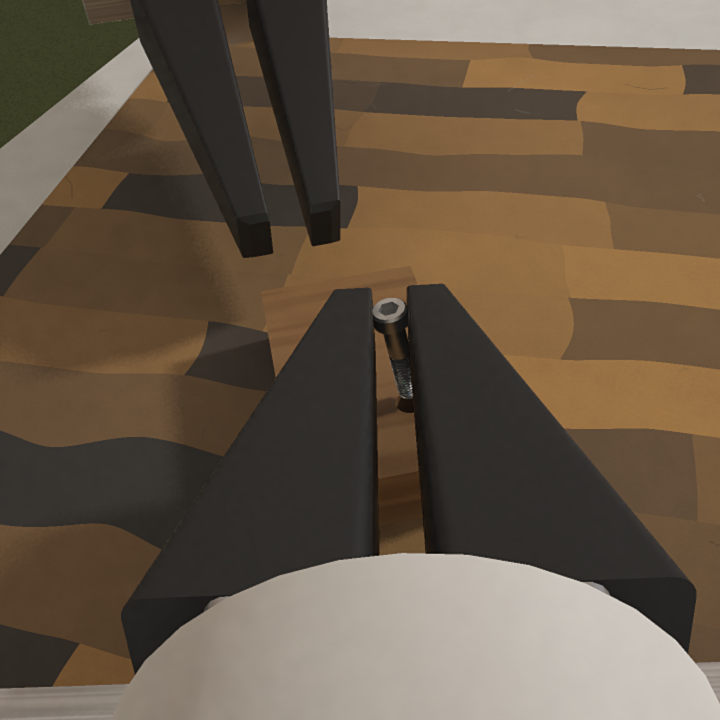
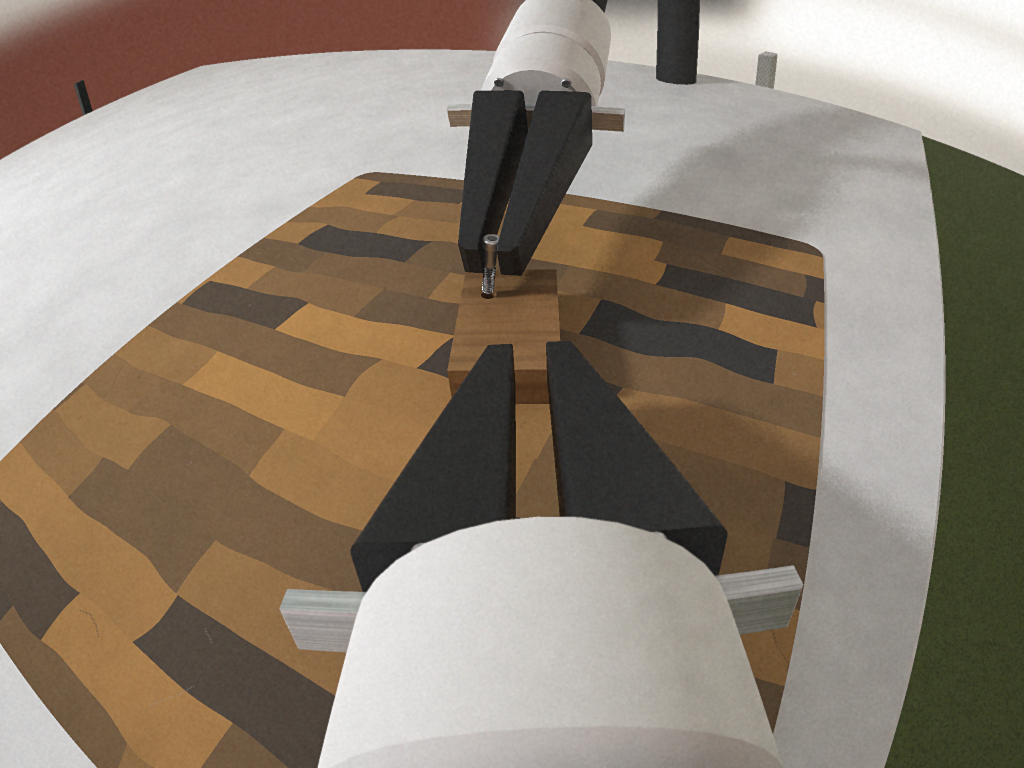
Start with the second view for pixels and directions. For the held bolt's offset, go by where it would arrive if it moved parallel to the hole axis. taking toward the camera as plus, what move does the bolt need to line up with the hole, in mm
-1 mm

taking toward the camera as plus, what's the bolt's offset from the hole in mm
+1 mm

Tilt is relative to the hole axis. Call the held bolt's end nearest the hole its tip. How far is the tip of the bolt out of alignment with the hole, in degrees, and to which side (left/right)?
8 degrees, left

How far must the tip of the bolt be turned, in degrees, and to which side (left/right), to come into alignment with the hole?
8 degrees, right

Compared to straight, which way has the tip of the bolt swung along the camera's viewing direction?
Away from the camera

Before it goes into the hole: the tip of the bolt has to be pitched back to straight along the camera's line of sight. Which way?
Toward the lens
